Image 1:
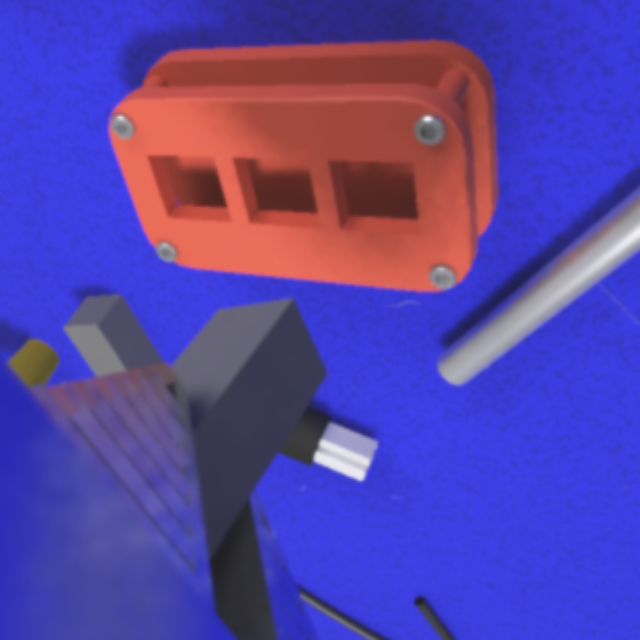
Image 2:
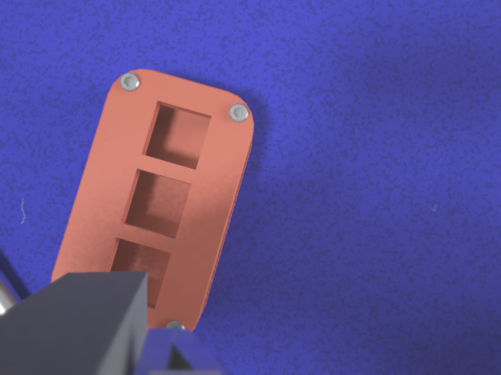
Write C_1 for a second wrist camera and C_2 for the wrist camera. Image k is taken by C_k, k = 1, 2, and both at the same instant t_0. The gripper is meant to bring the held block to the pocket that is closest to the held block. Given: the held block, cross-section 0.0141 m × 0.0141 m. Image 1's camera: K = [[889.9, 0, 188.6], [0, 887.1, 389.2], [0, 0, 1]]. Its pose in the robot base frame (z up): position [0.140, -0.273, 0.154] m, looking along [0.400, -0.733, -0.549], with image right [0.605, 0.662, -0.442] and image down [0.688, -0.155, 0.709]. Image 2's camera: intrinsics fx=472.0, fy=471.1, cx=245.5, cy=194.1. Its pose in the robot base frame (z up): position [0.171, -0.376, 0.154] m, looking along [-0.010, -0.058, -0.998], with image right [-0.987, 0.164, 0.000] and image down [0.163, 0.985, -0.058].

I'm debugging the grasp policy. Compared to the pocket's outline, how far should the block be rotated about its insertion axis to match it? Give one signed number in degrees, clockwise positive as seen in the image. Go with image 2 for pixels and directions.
16°
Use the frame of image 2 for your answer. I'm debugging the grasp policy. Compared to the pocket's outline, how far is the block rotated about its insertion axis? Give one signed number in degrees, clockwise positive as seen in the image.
-16°
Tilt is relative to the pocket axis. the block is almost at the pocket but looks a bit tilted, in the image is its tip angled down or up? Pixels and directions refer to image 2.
its tip is angled up.
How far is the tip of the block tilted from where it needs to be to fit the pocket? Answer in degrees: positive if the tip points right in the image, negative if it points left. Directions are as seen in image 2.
-8°
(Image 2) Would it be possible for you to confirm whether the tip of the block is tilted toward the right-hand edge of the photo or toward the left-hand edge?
It is tilted toward the left-hand edge.
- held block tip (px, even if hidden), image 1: [273, 339]
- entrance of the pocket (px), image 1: [374, 198]
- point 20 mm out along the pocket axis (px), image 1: [337, 265]
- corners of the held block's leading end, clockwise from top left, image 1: [223, 310], [293, 299], [325, 370], [256, 376]
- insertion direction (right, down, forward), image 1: [0.44, -0.71, 0.55]
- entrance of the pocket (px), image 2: [135, 272]
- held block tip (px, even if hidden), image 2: [108, 309]
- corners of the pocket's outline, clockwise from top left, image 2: [116, 237], [171, 253], [154, 309], [99, 292]
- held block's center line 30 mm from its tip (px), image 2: [70, 365]
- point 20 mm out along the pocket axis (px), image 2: [115, 281]
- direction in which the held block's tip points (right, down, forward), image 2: [-0.14, 0.02, 0.99]
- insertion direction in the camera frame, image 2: [0.00, 0.06, 1.00]
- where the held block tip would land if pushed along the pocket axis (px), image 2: [156, 279]
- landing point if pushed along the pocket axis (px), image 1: [371, 171]
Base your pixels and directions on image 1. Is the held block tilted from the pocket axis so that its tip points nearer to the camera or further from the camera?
further
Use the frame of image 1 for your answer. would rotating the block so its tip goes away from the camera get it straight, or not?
no
